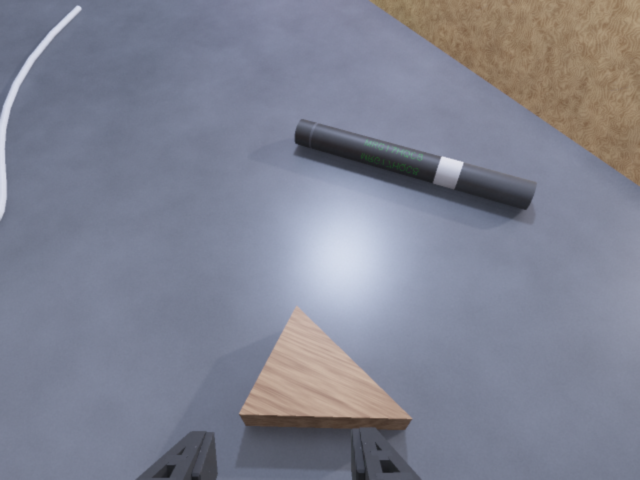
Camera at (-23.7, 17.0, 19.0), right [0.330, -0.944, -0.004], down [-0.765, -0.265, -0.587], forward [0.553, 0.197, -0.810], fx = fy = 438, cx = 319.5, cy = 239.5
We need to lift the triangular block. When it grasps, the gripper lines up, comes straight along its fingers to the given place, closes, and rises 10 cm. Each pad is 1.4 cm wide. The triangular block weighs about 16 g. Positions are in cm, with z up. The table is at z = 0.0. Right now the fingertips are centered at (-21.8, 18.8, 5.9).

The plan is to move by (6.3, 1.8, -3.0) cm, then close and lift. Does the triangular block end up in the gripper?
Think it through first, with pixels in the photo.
Open fingertips: (260, 294) and (349, 292)
Their height above the table: 2.8 cm
Way in: clear.
Between the pads: nothing. They close 0.6 cm to the side of it.
Answer: No.

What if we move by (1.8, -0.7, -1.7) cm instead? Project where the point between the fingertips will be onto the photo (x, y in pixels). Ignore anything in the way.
(328, 412)

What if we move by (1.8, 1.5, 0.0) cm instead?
(261, 371)
